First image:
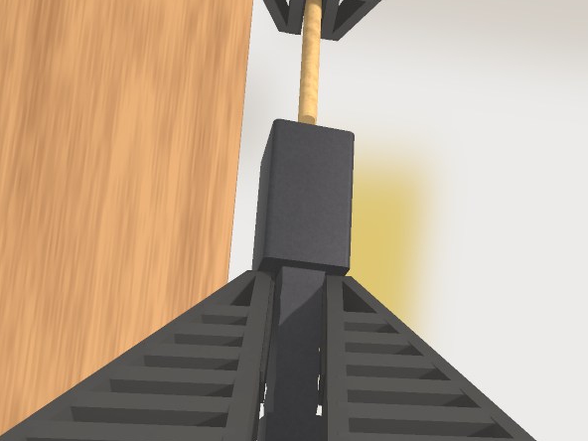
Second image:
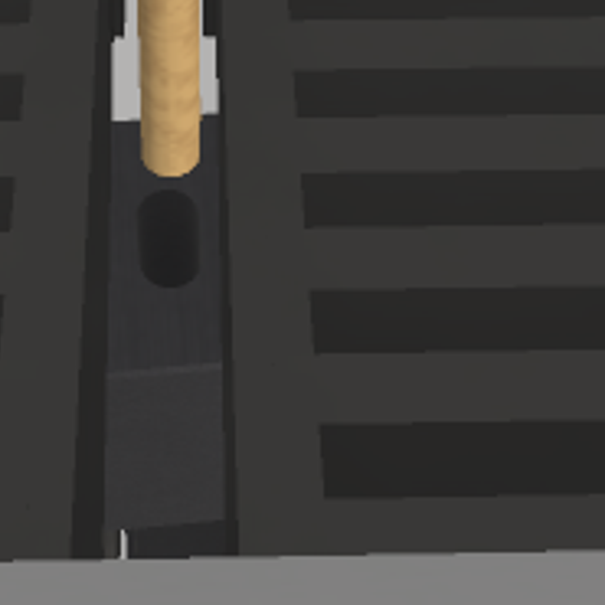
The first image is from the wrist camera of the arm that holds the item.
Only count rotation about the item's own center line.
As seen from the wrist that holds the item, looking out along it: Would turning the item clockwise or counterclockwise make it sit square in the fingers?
counterclockwise
